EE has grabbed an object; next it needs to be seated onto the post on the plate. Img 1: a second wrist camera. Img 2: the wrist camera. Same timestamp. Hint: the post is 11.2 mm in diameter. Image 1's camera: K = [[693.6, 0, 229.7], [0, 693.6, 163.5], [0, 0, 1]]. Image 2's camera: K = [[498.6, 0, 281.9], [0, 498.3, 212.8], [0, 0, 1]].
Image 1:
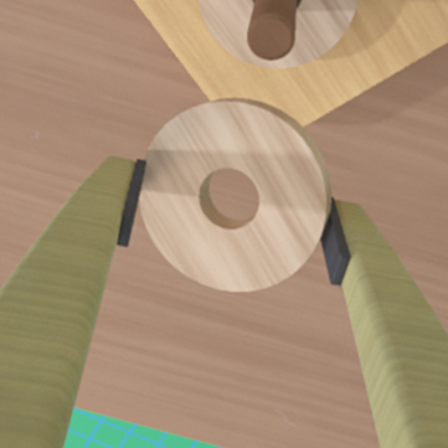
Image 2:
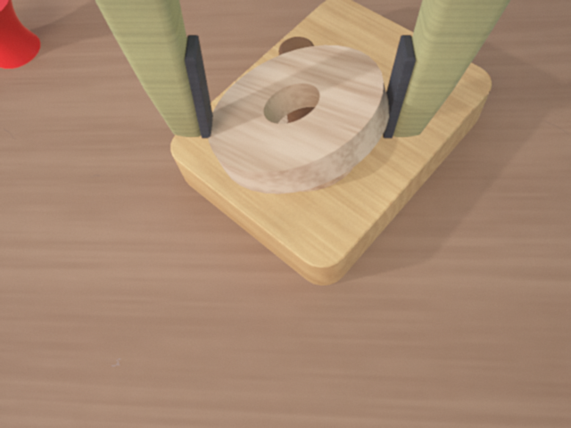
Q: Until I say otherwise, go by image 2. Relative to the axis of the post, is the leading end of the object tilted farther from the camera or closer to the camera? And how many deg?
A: 13.6° closer
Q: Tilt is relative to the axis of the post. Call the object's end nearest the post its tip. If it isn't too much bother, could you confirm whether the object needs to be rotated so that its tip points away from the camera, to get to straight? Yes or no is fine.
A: Yes
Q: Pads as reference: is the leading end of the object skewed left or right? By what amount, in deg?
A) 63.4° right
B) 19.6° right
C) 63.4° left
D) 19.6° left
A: B
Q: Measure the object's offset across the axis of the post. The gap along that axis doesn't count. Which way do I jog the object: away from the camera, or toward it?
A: away
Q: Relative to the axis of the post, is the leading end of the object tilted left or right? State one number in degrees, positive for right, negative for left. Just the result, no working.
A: 13.8
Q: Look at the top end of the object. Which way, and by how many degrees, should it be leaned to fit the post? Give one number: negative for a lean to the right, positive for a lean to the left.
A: -13.8°
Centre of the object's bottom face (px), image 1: (238, 191)
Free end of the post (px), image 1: (270, 38)
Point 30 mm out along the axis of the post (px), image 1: (264, 87)
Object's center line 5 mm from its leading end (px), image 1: (232, 196)
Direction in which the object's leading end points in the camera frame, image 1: [0.29, -0.20, 0.94]
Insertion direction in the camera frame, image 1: [0.09, -0.47, 0.88]
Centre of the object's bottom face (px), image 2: (301, 126)
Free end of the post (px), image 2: (296, 47)
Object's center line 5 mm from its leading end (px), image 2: (294, 111)
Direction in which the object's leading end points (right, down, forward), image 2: [0.34, 0.60, 0.72]
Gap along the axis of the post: 8.7 mm
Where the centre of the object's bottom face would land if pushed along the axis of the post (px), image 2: (302, 145)
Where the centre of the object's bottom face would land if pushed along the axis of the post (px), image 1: (241, 173)
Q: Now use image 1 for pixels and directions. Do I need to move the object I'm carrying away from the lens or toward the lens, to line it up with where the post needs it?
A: I need to move it toward the lens.
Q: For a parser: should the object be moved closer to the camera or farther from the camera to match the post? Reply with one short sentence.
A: It should be moved closer to the camera.
